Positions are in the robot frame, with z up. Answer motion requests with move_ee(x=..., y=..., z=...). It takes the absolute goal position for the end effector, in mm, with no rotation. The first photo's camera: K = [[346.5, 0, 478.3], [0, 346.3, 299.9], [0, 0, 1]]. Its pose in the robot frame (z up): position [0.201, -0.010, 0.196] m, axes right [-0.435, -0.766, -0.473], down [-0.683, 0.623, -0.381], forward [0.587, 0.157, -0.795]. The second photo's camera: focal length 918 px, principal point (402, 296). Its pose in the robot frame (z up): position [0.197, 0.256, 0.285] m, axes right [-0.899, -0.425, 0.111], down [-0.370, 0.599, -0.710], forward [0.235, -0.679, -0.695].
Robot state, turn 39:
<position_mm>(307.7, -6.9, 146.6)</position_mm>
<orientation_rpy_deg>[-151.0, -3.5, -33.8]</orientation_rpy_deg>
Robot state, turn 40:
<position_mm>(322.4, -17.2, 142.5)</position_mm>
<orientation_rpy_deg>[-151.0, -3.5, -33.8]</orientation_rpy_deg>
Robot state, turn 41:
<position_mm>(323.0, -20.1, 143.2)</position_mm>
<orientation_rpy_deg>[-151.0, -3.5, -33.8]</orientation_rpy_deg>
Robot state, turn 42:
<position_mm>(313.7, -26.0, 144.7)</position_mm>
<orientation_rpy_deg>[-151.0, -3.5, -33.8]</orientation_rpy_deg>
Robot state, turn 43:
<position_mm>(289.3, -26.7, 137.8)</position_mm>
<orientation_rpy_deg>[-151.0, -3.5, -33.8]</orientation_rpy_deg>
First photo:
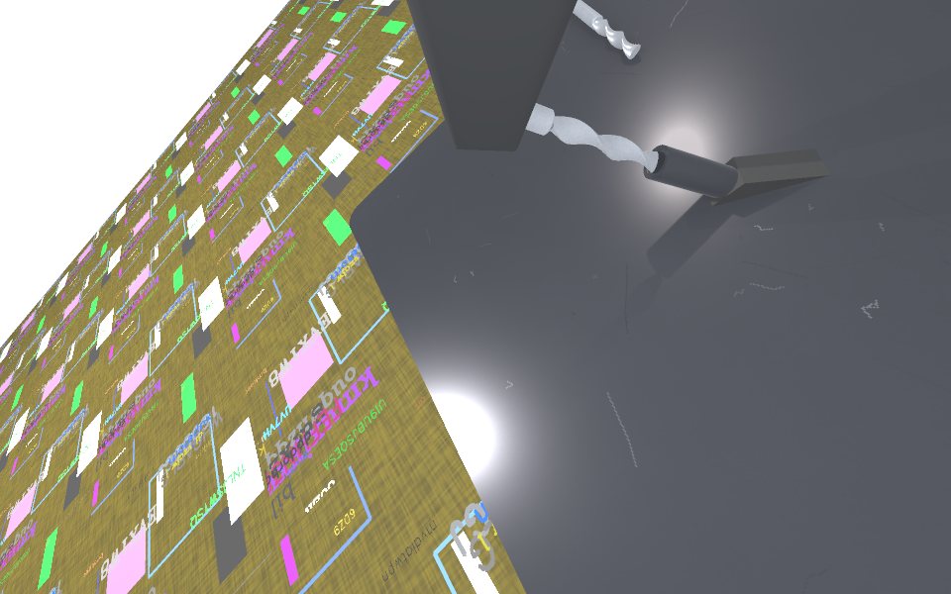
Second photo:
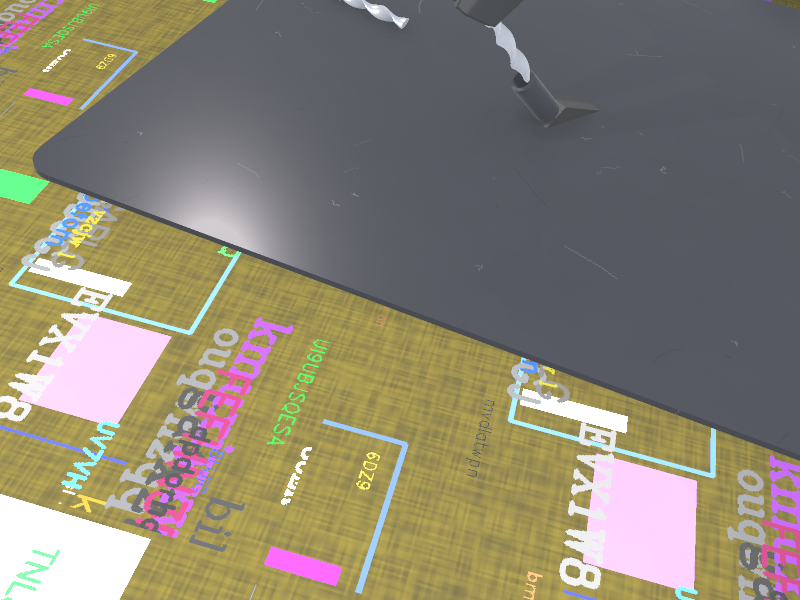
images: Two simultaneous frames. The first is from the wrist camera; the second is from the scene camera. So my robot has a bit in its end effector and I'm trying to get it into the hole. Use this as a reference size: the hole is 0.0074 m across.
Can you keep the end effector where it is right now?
move_ee(x=289.3, y=-26.7, z=137.8)
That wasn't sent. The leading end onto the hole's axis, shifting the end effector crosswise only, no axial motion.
move_ee(x=292.4, y=-27.0, z=136.6)
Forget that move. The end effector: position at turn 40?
(322.4, -17.2, 142.5)
